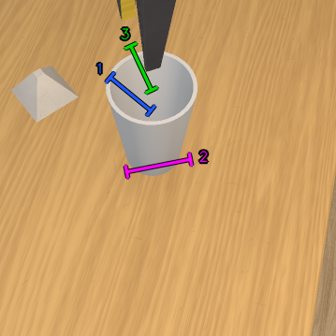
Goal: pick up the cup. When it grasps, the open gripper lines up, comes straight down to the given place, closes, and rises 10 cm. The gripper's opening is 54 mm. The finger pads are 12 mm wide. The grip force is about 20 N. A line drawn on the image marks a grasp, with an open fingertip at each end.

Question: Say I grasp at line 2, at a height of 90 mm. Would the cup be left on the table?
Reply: Yes
